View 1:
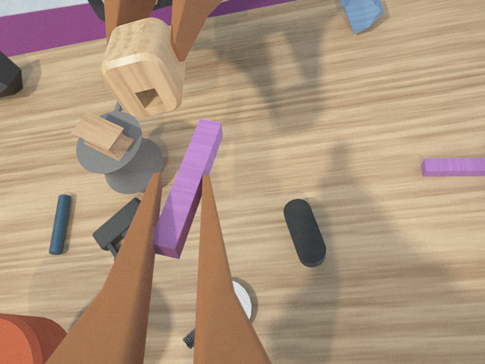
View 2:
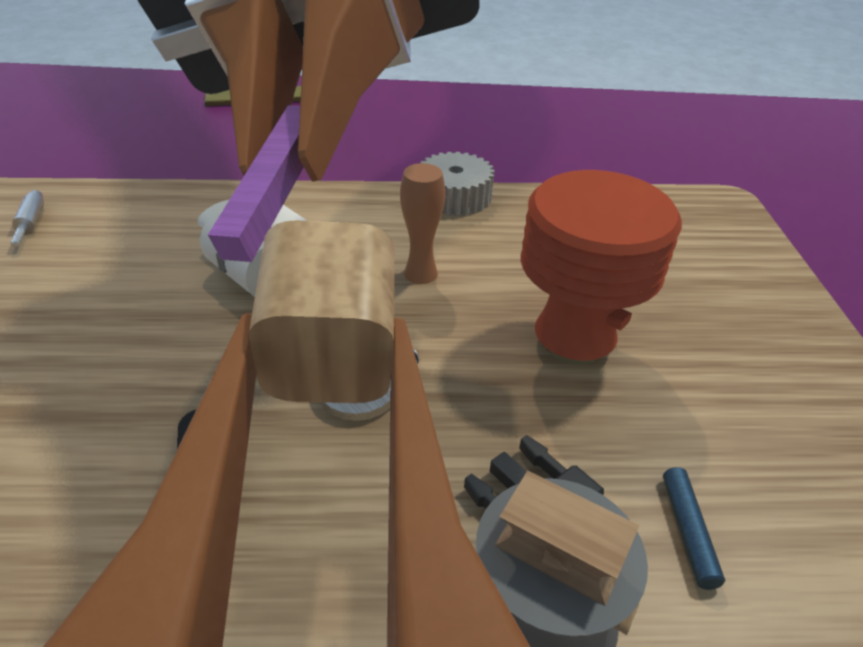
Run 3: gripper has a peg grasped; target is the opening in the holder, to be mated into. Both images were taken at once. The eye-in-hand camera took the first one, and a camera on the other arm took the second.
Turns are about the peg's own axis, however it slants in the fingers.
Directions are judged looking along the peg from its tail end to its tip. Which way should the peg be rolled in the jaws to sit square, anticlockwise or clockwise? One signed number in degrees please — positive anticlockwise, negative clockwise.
-7
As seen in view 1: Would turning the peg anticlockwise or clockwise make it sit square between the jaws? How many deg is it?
Clockwise, 7 degrees
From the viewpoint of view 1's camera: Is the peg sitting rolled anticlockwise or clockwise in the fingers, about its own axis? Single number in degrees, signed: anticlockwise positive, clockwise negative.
+7
